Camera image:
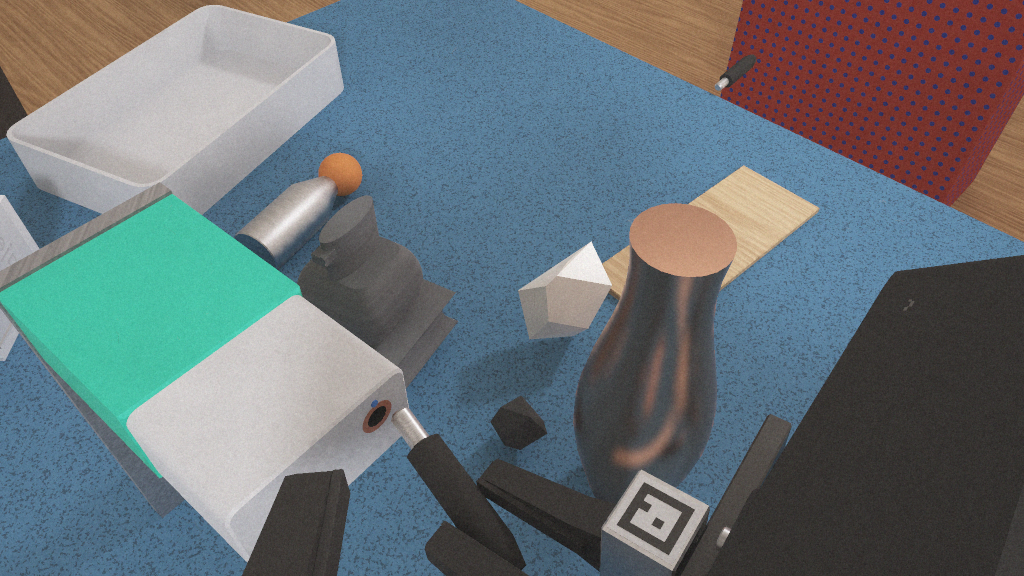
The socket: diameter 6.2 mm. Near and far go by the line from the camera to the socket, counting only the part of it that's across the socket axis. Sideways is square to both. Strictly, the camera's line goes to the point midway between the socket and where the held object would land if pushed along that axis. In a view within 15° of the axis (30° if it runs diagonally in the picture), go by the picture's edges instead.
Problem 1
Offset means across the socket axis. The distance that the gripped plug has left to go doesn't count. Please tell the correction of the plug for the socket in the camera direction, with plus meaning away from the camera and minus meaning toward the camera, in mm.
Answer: -3 mm
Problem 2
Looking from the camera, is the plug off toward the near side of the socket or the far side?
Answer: Far side
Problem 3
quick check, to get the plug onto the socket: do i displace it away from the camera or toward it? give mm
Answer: toward the camera, 3 mm
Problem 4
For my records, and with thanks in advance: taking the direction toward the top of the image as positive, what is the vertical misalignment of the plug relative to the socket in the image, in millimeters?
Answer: +4 mm
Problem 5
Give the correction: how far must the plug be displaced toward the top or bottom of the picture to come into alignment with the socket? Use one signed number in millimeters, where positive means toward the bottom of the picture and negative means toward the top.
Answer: +4 mm
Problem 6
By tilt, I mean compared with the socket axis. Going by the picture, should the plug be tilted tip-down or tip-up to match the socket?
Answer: tip-down
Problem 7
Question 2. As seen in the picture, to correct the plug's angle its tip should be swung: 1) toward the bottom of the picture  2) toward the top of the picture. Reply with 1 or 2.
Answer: 1
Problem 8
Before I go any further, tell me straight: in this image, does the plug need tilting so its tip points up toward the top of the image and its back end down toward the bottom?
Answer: No
